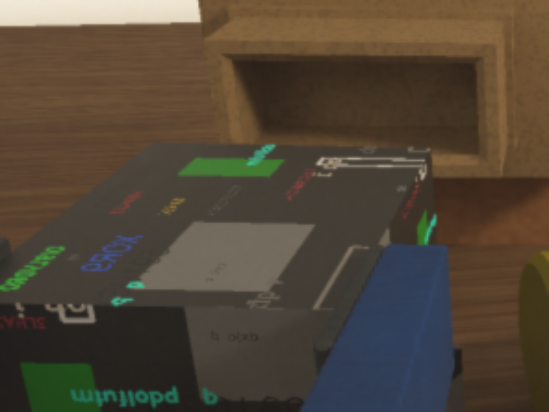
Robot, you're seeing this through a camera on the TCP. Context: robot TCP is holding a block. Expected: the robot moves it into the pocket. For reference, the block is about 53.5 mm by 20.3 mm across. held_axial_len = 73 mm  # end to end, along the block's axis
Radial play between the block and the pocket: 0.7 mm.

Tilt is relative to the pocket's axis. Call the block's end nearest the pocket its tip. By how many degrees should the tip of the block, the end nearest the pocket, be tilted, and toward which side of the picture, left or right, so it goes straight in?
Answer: 3° to the left
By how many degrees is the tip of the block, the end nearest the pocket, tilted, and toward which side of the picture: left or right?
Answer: 3° to the right
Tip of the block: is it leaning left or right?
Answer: Right.
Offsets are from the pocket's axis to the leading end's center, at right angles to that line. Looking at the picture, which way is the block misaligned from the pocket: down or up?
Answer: Down
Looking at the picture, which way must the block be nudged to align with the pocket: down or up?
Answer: Up
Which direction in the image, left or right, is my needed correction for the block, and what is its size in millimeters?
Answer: Right, 4.4 mm
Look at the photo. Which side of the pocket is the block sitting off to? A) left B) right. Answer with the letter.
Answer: A
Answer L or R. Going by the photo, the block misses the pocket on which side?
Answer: L
